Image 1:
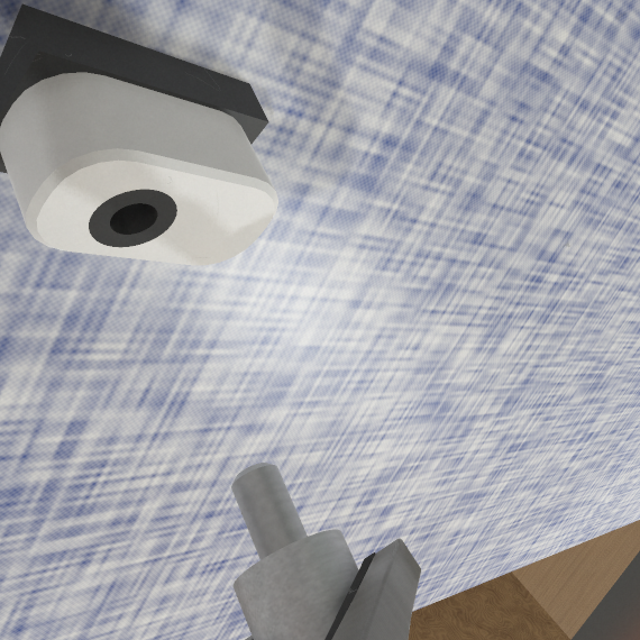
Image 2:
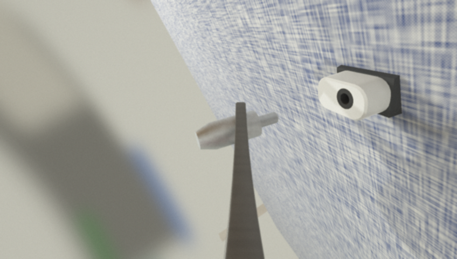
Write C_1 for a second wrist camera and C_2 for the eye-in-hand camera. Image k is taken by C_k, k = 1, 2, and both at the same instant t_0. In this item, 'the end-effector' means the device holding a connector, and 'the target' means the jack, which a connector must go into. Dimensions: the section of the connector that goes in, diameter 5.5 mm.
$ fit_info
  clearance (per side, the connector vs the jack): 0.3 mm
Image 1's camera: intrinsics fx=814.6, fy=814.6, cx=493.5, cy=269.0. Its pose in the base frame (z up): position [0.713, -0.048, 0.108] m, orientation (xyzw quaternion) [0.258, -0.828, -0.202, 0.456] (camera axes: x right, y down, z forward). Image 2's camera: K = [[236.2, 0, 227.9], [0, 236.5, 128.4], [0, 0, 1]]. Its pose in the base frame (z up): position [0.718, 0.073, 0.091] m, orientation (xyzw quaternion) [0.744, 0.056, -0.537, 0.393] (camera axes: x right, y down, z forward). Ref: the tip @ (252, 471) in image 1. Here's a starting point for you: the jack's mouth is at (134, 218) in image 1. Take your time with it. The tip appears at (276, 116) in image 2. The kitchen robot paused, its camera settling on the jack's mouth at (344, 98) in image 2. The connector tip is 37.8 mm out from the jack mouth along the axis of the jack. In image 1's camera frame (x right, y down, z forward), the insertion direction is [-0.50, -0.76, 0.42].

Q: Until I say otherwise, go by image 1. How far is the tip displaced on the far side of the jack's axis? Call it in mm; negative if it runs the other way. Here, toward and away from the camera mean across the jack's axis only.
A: 3.0

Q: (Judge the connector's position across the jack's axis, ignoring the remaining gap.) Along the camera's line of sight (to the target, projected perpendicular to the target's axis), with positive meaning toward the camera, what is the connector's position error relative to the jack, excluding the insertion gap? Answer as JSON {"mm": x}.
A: {"mm": -3.0}

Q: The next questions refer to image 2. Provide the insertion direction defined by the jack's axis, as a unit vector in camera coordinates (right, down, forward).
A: [0.92, -0.32, 0.24]

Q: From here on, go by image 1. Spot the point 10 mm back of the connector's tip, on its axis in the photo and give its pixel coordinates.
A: (285, 551)

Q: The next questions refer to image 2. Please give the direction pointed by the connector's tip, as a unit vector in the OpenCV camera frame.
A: [0.93, -0.28, 0.23]

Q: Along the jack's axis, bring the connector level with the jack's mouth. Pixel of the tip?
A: (340, 94)

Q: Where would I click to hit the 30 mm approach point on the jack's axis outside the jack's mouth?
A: (294, 116)

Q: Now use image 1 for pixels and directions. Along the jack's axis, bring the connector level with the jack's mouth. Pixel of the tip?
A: (147, 229)

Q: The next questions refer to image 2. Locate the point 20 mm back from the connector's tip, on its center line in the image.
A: (238, 128)

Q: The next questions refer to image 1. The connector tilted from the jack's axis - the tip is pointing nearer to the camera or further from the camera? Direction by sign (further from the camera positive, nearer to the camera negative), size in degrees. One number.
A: -2

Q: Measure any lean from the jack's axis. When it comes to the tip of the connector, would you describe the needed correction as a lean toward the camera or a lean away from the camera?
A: Away

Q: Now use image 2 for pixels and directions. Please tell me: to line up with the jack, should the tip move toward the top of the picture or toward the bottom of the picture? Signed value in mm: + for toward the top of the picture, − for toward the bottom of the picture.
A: -2.7
